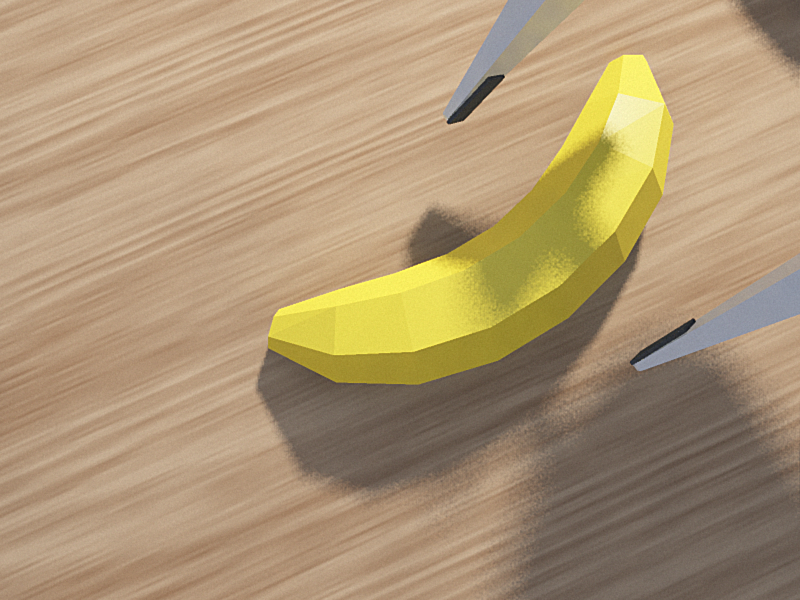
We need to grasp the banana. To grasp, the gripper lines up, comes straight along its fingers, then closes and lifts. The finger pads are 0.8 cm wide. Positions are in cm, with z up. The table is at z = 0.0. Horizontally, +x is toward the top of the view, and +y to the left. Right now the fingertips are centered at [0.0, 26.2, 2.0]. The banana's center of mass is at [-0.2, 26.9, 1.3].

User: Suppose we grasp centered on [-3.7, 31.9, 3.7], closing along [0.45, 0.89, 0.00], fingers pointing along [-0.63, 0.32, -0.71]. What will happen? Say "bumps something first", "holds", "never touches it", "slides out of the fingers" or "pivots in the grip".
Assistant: never touches it
